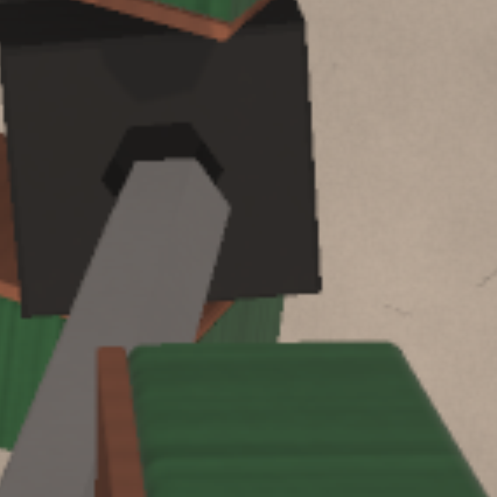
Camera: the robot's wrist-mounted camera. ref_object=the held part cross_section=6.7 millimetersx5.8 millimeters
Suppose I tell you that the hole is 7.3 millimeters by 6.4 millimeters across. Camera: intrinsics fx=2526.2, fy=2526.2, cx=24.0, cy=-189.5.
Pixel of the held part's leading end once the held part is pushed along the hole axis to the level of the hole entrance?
x=159, y=149
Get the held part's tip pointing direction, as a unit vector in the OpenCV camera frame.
[0.16, -0.16, 0.97]
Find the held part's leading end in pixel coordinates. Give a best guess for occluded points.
x=171, y=208
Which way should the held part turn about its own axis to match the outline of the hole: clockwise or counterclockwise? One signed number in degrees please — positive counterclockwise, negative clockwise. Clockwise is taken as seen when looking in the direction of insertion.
-2
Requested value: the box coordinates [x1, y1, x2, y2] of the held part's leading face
[122, 163, 220, 252]
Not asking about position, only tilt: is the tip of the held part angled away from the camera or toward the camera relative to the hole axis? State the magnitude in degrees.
6° away
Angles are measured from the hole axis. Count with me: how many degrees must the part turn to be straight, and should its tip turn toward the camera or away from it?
6 degrees, toward the camera.
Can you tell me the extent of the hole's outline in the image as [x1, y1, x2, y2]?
[104, 122, 220, 226]
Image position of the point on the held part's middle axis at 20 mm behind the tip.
x=126, y=337
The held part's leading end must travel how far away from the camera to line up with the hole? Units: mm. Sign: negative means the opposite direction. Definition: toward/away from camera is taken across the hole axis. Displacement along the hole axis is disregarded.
2
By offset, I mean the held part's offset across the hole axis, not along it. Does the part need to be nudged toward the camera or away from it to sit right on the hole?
Away from it
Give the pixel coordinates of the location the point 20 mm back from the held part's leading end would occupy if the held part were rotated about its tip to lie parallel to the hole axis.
x=202, y=367
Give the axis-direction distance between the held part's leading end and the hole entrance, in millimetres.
9
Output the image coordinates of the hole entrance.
x=162, y=174
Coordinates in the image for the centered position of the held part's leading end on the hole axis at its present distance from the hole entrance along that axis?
x=174, y=234
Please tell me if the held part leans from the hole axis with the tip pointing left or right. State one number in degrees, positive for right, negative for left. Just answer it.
10
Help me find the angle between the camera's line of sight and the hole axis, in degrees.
22
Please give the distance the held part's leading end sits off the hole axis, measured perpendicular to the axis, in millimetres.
2
